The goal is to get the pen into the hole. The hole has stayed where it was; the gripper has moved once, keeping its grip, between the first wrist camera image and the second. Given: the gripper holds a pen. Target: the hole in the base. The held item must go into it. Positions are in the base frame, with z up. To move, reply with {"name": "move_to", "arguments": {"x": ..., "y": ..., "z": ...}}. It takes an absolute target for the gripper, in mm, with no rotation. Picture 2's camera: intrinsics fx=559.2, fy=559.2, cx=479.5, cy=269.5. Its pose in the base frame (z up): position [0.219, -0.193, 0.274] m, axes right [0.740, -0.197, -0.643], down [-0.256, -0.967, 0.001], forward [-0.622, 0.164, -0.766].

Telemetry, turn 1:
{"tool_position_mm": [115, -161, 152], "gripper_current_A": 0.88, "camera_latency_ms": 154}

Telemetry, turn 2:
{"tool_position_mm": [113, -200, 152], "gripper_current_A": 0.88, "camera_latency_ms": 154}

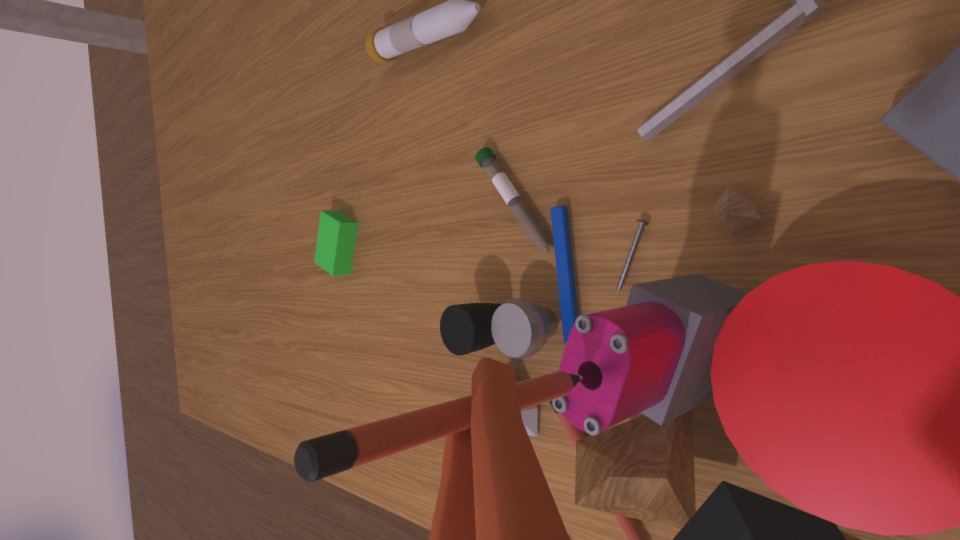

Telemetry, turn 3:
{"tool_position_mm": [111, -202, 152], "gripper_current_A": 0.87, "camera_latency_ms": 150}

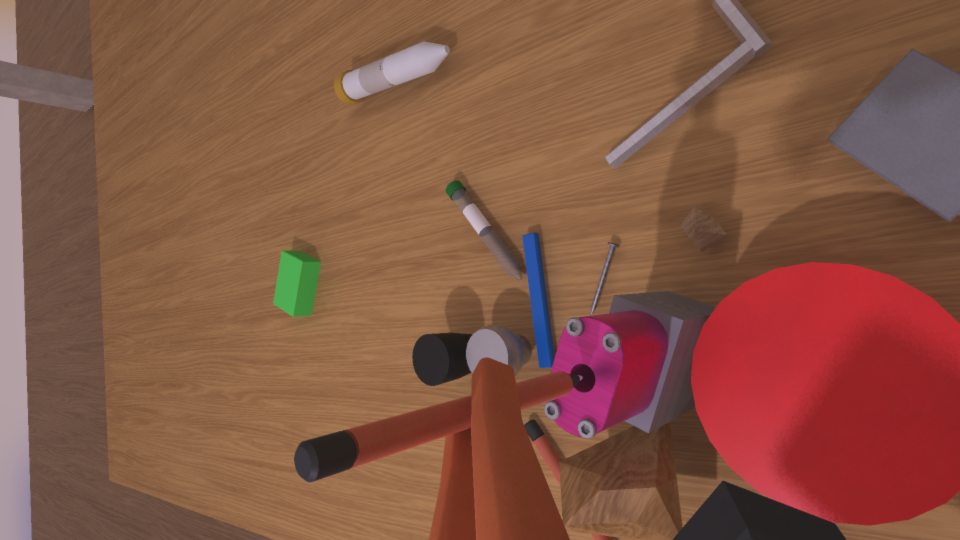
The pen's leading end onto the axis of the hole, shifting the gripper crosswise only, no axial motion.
{"name": "move_to", "arguments": {"x": 110, "y": -203, "z": 152}}
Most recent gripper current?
0.87 A
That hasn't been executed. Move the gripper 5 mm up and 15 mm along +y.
{"name": "move_to", "arguments": {"x": 111, "y": -187, "z": 157}}
